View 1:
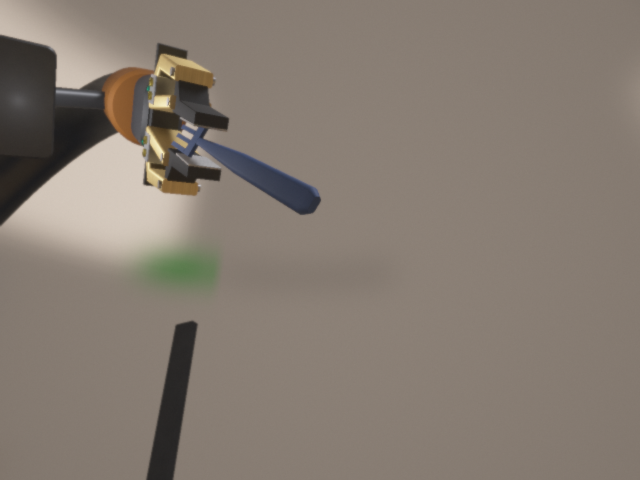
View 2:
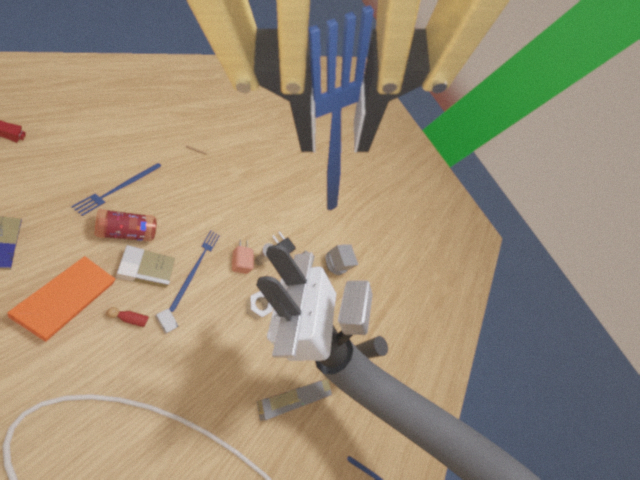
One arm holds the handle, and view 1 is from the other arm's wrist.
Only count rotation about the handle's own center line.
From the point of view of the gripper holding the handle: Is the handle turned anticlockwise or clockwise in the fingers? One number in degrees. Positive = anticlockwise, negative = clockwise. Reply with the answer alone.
24
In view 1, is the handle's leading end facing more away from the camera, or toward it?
Toward
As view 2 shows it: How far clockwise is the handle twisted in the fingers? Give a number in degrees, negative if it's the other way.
-24
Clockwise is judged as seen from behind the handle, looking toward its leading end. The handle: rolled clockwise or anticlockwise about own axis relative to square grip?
Anticlockwise
